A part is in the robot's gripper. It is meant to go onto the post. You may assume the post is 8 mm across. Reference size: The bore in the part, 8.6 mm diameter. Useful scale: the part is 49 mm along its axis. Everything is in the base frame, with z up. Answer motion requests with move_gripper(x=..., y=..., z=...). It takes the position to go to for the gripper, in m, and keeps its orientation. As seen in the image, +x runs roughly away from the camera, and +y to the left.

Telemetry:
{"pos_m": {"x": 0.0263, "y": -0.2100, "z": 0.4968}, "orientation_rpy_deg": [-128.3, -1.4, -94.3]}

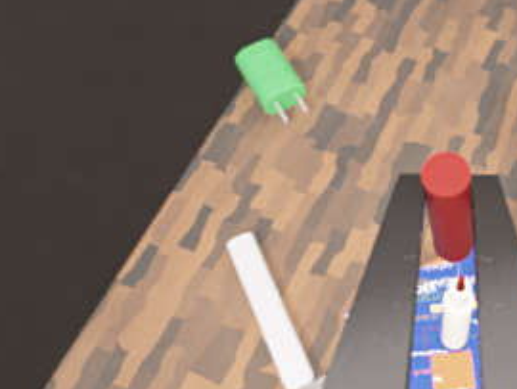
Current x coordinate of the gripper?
0.0263
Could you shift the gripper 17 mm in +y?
move_gripper(x=0.0263, y=-0.1930, z=0.4968)
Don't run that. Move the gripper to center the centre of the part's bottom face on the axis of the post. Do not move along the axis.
move_gripper(x=0.0279, y=-0.2141, z=0.4968)
